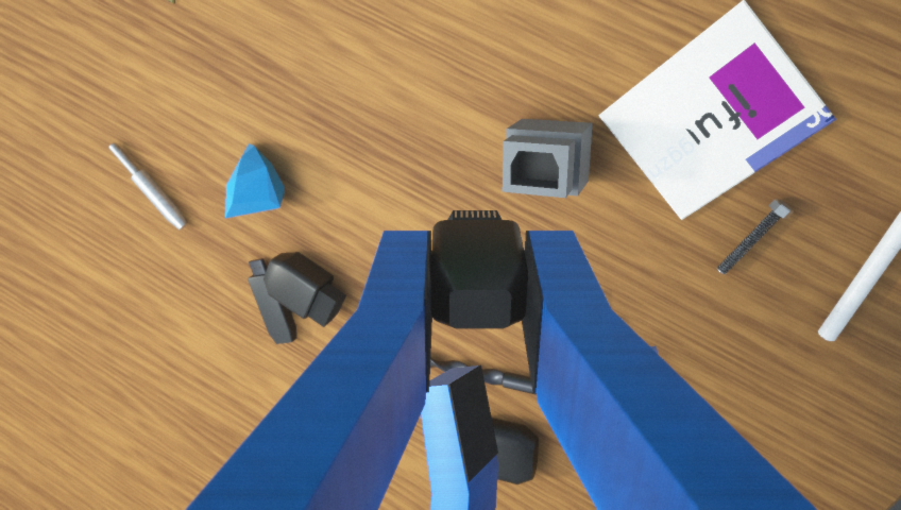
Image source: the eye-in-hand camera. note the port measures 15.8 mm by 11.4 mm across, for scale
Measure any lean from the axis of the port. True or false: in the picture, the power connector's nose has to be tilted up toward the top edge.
False
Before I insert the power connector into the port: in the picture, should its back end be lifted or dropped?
Lifted
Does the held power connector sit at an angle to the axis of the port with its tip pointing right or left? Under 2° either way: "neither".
Left
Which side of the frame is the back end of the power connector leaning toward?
Right
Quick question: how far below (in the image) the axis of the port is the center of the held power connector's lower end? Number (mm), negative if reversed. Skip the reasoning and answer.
1
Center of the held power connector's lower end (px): (474, 230)
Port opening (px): (534, 169)
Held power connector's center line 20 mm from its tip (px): (477, 272)
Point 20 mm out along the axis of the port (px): (517, 185)
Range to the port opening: 21.8 cm
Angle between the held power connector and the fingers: 0°
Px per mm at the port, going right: 3.1
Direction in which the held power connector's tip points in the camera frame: [0.00, -0.49, 0.87]
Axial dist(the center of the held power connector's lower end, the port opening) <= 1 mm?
No
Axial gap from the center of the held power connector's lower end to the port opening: 58 mm
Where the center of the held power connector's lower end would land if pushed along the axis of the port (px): (534, 172)
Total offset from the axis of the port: 1 mm
